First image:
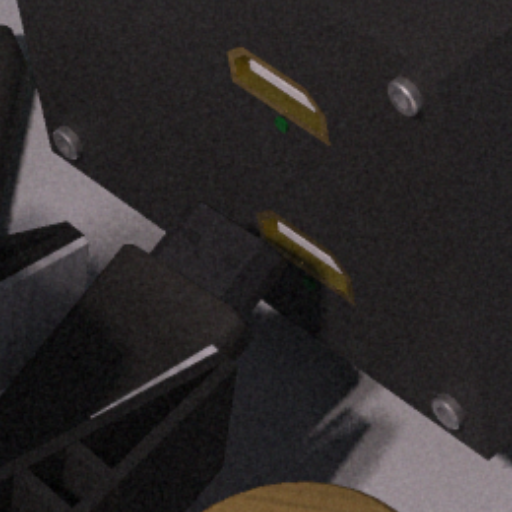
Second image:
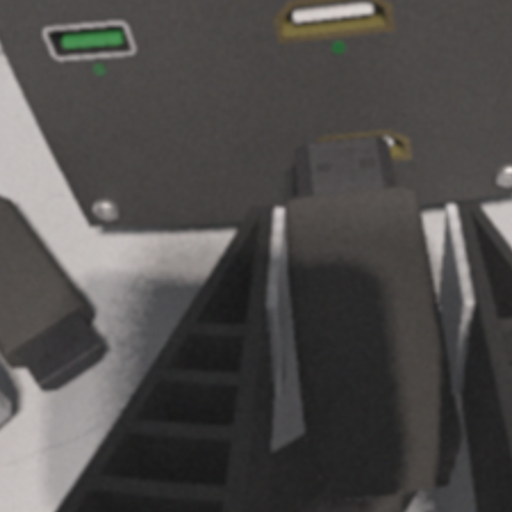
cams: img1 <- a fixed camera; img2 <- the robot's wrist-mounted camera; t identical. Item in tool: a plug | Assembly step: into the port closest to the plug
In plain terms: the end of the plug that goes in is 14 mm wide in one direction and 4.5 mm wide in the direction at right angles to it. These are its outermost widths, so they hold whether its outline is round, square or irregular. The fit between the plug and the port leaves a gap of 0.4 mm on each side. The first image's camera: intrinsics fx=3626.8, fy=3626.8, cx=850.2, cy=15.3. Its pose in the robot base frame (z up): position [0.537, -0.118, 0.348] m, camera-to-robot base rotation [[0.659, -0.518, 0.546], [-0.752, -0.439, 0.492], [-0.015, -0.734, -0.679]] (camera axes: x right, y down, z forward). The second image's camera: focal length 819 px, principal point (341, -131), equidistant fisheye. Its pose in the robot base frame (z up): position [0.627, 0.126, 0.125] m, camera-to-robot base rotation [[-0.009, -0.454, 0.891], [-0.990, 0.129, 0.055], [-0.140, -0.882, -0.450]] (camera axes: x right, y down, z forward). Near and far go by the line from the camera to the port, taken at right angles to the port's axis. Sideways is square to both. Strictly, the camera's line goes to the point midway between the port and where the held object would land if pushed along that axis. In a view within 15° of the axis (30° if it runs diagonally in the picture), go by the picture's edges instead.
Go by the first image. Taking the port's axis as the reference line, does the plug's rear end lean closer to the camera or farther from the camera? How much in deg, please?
farther, 12°

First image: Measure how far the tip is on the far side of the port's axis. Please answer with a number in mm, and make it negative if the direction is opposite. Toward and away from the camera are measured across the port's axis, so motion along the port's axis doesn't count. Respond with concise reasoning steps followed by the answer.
The first image: tip at (239, 228), port at (304, 252)
The second image: tip at (341, 145), port at (357, 149)
Let g be the gap along the axis, d the offset away from the first image's camera, and s the offset downward in the first image
s ≈ -6.9 mm
In the first image it looks 4.5 mm out along the axis: 0.91 g + 0.41 d = 4.5
In the second image it looks -2.4 mm across the axis (right is positive): -0.55 d + 0.84 s = -2.4
Solving: g = 7.7 mm, d = -6.2 mm
Answer: -6.2

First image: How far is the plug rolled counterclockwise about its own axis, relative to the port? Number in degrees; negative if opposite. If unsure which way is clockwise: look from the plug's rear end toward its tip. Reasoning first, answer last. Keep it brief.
Across its tip, its midline runs from (194, 200) to (284, 257)
Matched to the port, that would run from (197, 203) to (281, 253)
So it's rolled about 8° clockwise
Answer: -8

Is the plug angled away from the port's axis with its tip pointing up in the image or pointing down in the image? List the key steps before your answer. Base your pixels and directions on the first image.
Tip at (239, 228)
20 mm back along its center line: (132, 360)
If it were straight, that would be at (109, 323)
The difference has a component of 43.9 px down in the image
At about 8.61 px/mm, that's 43.9 / 8.61 = 5.1 mm
Its rear end leans asin(5.1 / 20) = 15° that way, so its tip points up in the image
Answer: up
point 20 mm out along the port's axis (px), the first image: (179, 345)
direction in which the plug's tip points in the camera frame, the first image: [0.57, -0.75, 0.33]
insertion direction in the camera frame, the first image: [0.66, -0.52, 0.55]
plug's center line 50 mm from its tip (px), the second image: (391, 488)
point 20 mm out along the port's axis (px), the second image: (361, 247)
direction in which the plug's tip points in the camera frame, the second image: [-0.12, -0.70, 0.70]
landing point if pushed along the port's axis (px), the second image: (340, 109)
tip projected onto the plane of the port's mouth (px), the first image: (287, 193)

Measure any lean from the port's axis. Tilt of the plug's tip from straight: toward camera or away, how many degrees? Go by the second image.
Toward, 18°
